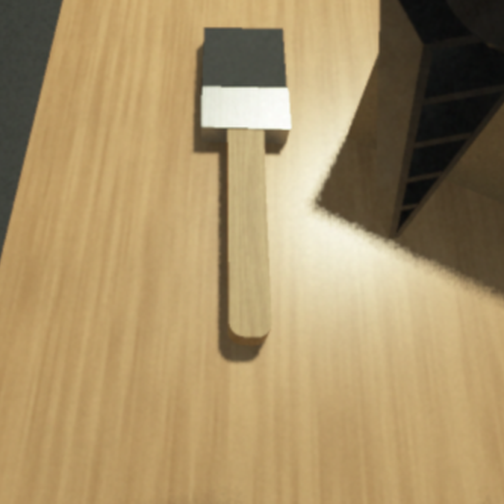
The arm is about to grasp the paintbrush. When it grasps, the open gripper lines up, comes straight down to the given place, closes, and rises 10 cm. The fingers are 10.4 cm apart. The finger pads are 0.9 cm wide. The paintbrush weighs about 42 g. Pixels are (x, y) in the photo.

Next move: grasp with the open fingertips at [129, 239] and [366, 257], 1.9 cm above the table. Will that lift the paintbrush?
No
